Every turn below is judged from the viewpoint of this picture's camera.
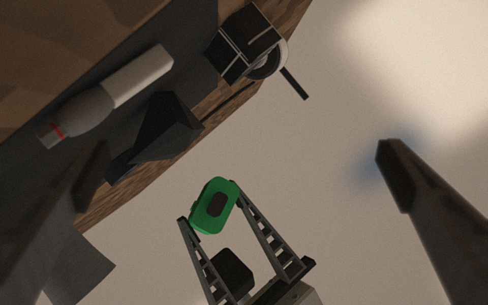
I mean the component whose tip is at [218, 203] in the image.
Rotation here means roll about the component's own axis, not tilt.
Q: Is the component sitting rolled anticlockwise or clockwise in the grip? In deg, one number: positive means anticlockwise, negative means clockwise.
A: 26
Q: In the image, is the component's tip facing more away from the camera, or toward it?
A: toward
